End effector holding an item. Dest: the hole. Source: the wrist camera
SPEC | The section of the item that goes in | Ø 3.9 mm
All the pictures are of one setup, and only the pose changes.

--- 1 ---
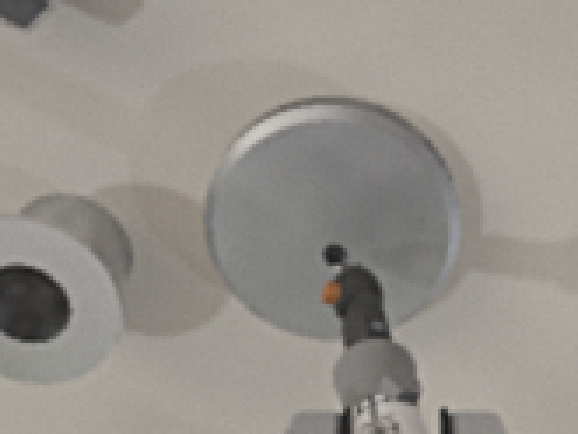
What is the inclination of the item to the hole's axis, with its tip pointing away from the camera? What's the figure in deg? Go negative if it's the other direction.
2
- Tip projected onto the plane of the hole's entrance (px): (353, 255)
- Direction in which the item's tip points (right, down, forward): [-0.14, -0.43, 0.89]

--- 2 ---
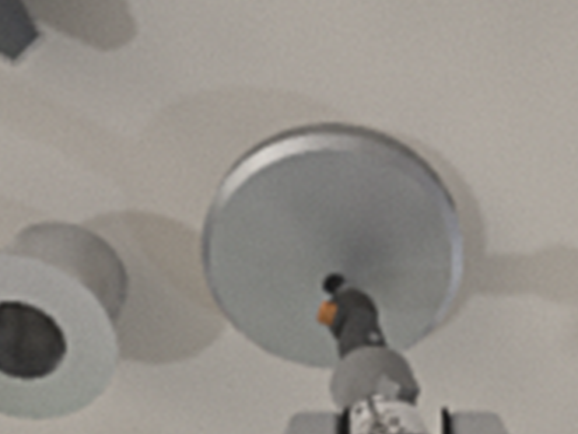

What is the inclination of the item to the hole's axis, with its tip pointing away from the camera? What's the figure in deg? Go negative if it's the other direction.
8
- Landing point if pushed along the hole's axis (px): (345, 290)
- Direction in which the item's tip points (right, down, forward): [-0.16, -0.34, 0.93]

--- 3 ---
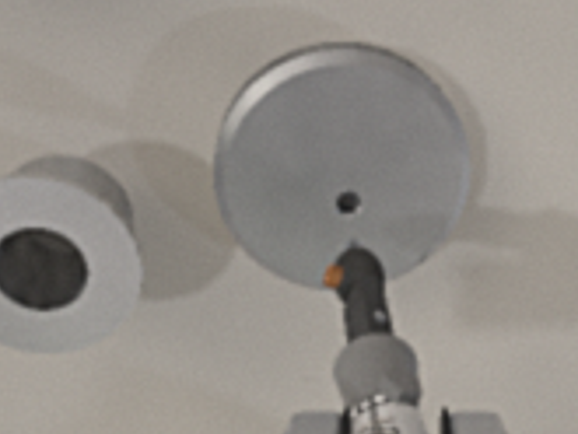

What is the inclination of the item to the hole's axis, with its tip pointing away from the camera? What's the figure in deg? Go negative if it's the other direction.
-3
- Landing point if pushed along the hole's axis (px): (348, 224)
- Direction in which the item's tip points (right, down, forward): [-0.13, -0.50, 0.85]

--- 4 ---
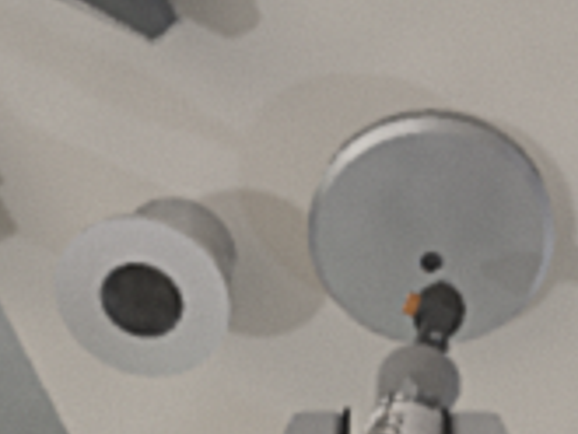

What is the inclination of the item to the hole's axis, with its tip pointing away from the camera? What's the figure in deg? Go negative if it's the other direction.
3
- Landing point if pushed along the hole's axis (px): (446, 262)
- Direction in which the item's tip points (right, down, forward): [0.16, -0.36, 0.92]

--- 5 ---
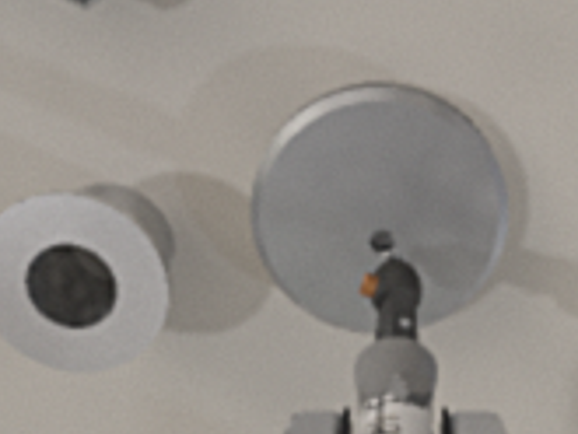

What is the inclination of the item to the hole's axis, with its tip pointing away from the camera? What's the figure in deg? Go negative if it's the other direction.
-7
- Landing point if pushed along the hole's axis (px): (395, 252)
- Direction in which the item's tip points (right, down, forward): [0.00, -0.45, 0.89]

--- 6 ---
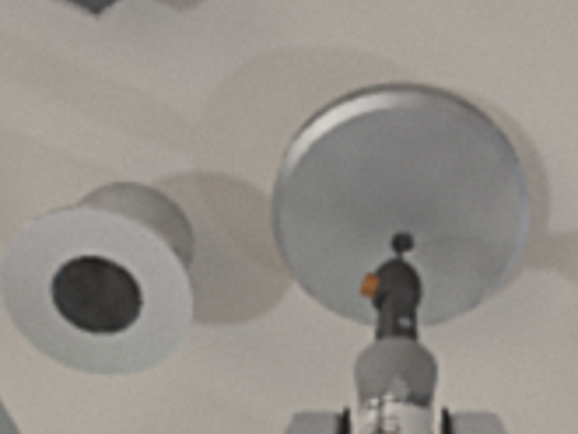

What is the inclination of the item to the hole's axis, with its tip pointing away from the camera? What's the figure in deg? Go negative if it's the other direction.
0
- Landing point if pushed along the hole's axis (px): (395, 247)
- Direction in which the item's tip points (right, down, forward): [0.00, -0.45, 0.89]

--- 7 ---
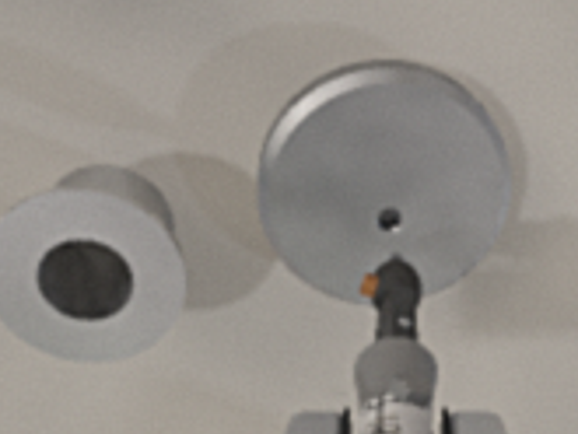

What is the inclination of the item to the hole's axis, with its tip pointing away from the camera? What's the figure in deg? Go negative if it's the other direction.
2
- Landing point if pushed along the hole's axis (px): (389, 239)
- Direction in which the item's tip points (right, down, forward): [0.00, -0.45, 0.89]

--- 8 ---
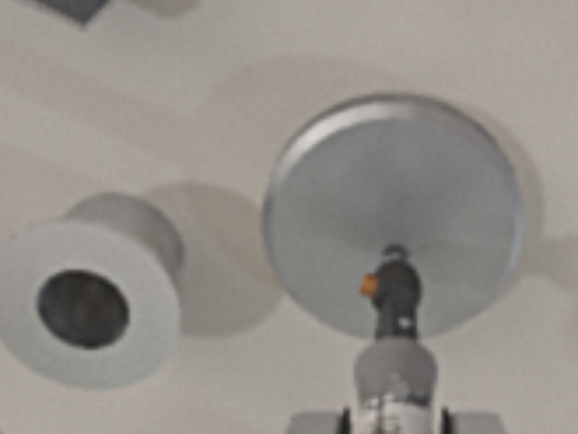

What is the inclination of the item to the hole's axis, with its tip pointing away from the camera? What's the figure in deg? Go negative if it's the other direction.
0
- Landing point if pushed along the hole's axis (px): (395, 256)
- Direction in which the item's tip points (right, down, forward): [0.00, -0.45, 0.89]
